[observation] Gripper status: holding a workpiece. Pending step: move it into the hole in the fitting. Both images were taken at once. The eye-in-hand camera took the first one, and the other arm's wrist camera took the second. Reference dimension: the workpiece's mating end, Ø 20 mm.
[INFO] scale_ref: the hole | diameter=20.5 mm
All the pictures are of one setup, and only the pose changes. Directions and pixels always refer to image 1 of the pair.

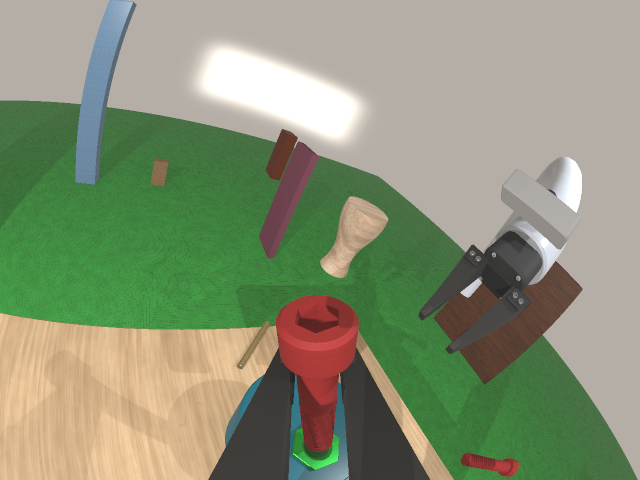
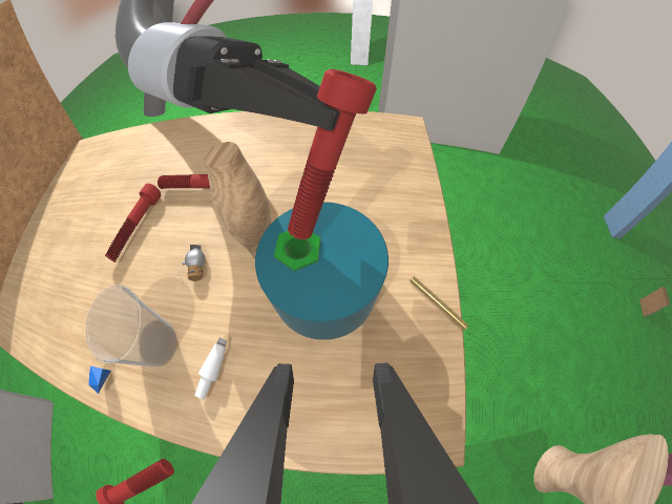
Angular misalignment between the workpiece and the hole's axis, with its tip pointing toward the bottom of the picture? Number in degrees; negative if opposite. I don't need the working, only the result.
+6
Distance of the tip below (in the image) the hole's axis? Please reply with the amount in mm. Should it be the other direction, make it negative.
-0.2

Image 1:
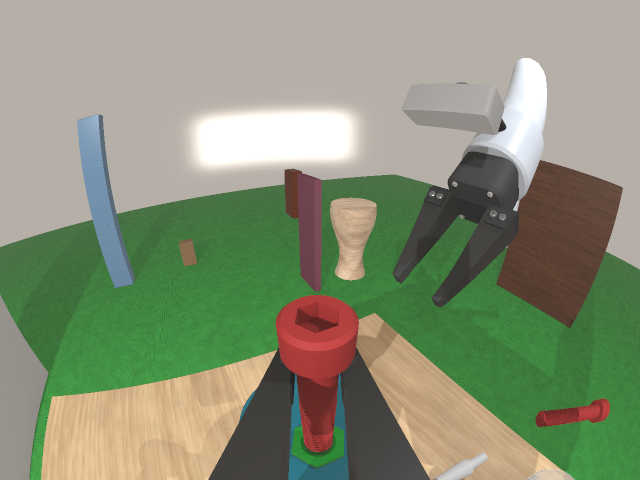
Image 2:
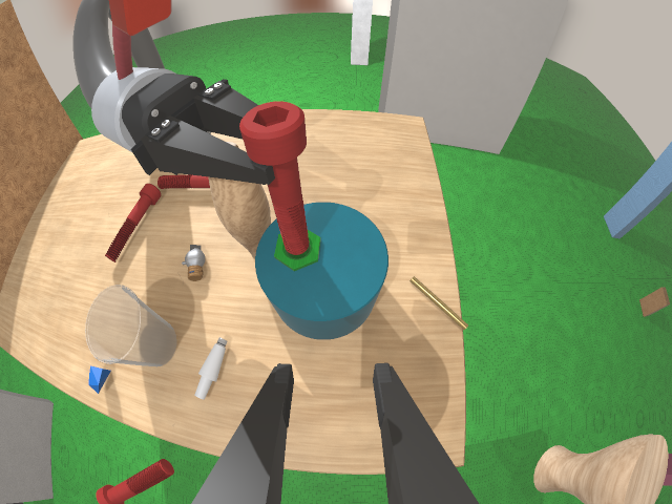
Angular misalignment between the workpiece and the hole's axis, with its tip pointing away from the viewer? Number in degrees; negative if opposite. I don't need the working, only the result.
0
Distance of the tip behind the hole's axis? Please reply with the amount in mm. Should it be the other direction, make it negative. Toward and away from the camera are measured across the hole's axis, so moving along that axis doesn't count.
0.0

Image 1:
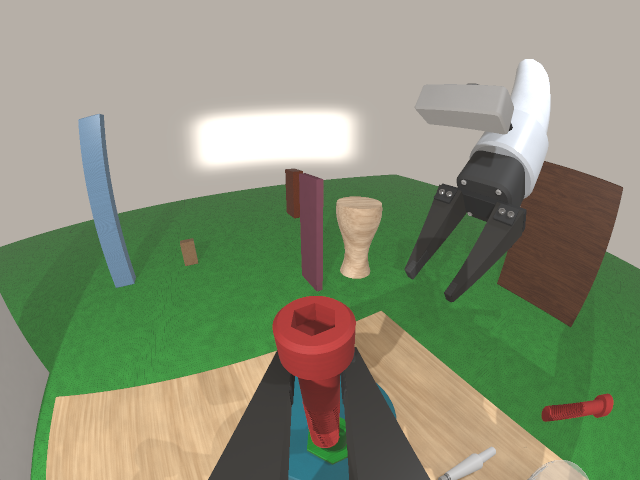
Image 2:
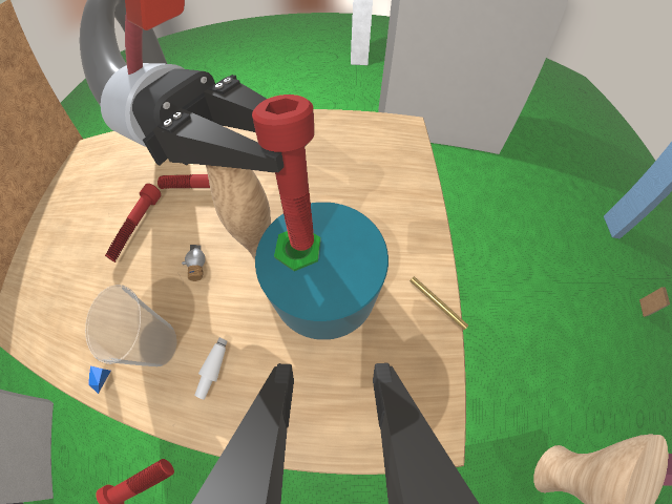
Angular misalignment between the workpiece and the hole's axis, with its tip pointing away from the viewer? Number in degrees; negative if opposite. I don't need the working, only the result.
+2
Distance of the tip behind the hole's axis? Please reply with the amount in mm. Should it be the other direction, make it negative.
+0.2

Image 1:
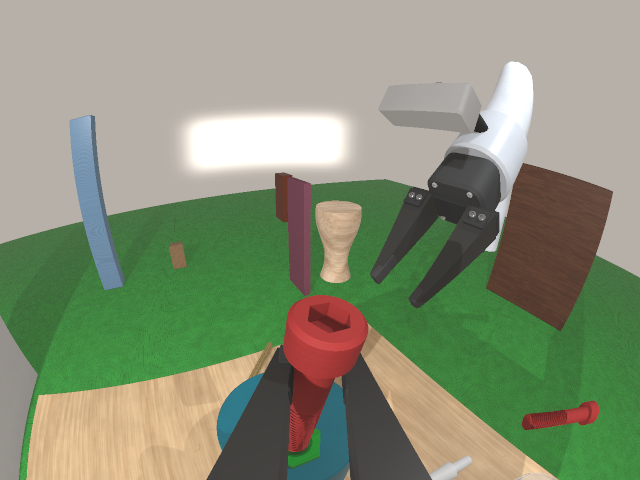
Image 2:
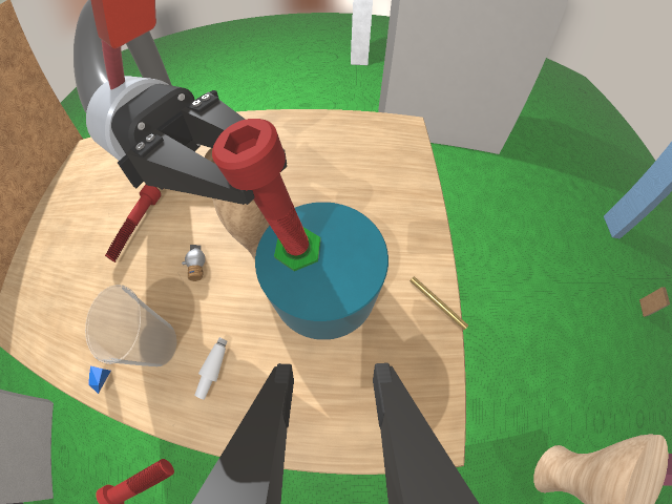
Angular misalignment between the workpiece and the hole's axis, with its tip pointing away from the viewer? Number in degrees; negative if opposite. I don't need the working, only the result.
+2
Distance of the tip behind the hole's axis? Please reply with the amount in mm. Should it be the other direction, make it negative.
0.0
